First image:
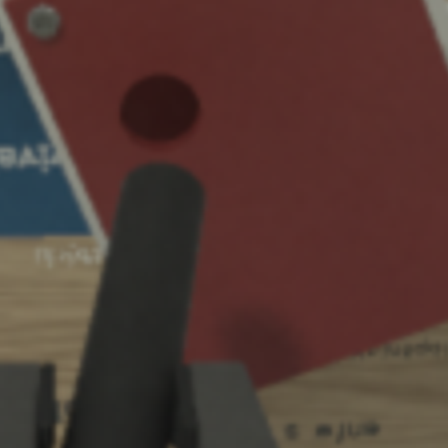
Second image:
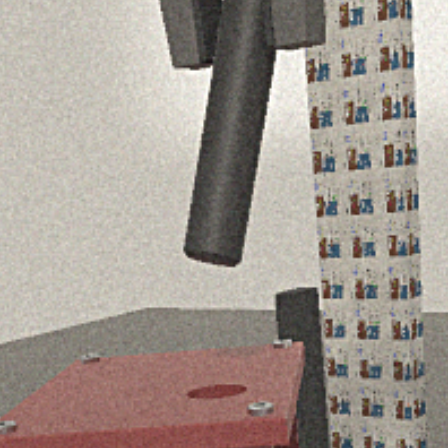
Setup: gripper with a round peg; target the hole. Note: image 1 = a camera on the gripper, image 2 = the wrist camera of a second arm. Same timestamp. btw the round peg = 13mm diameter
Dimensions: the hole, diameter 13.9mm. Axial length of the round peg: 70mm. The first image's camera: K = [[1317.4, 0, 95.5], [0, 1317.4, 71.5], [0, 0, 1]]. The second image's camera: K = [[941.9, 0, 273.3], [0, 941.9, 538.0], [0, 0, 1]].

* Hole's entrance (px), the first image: x=160, y=113
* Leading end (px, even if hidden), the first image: x=163, y=192
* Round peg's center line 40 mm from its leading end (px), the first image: x=126, y=390
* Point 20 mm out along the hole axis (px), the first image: x=163, y=150
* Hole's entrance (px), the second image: x=216, y=391
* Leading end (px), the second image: x=211, y=261
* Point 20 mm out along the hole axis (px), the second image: x=206, y=302
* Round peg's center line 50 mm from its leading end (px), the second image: x=251, y=21
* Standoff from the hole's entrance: 28.2 mm
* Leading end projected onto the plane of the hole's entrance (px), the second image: x=225, y=387
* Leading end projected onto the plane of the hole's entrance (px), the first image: x=159, y=135
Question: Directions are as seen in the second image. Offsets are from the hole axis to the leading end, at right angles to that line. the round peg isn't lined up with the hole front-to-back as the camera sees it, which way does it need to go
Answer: forward, toward the camera
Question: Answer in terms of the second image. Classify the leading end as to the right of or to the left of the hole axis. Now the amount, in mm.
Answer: Right, 2.1 mm
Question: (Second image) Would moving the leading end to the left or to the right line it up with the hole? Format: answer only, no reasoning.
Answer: Left
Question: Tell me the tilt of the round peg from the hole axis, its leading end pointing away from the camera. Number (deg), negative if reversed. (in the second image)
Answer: -12
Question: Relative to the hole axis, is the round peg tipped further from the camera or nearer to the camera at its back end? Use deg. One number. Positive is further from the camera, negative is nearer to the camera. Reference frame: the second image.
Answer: 12
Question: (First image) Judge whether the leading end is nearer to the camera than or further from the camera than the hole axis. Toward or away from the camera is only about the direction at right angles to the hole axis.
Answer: Further
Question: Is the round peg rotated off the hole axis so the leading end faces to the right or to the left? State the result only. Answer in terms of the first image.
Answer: Right
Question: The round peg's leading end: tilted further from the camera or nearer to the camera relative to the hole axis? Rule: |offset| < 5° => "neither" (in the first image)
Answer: Nearer
